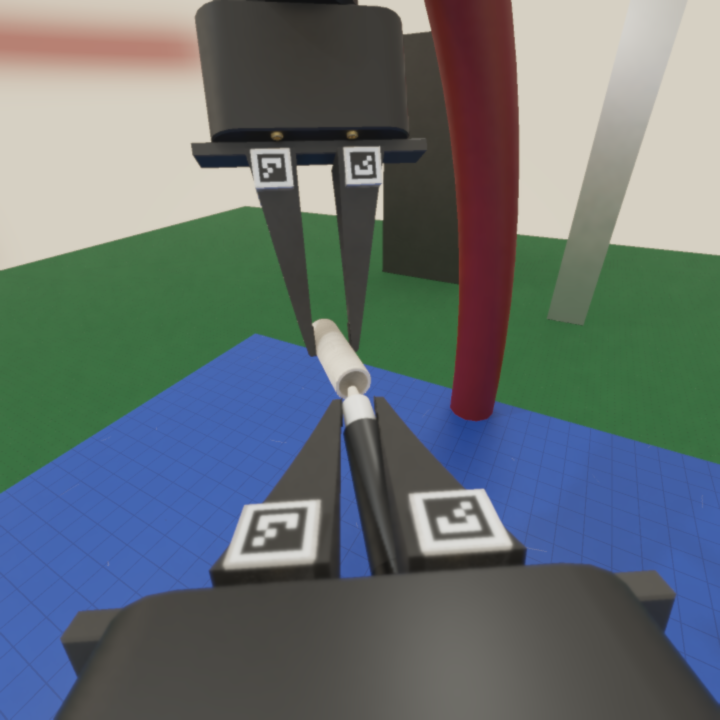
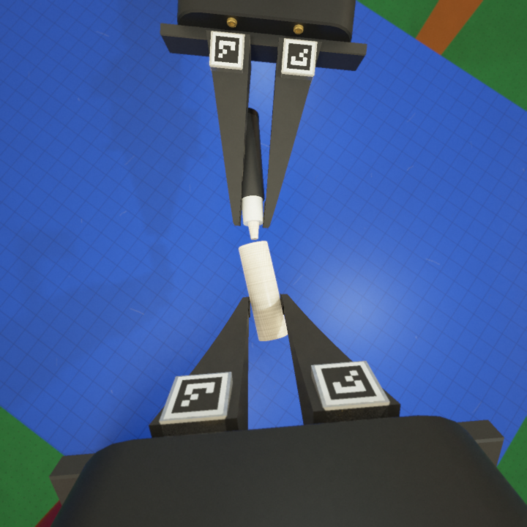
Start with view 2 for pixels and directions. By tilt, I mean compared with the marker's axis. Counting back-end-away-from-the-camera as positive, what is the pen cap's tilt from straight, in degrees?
7 degrees
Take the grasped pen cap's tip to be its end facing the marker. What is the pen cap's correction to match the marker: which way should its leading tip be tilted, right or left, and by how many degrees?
Right, 9 degrees
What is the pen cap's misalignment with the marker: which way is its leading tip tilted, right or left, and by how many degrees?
Left, 9 degrees
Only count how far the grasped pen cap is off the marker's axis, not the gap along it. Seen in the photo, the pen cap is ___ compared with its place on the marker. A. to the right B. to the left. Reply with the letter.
B
